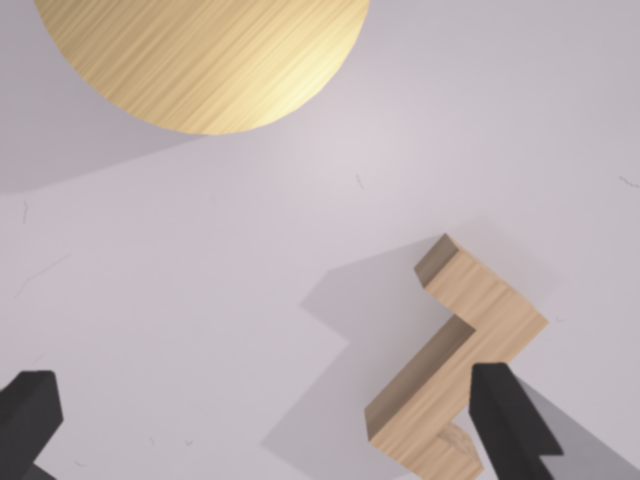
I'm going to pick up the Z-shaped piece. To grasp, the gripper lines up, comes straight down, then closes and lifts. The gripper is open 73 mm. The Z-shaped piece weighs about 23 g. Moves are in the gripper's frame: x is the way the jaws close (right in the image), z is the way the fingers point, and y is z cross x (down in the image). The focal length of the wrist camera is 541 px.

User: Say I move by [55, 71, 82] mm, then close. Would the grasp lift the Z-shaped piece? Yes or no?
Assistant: Yes
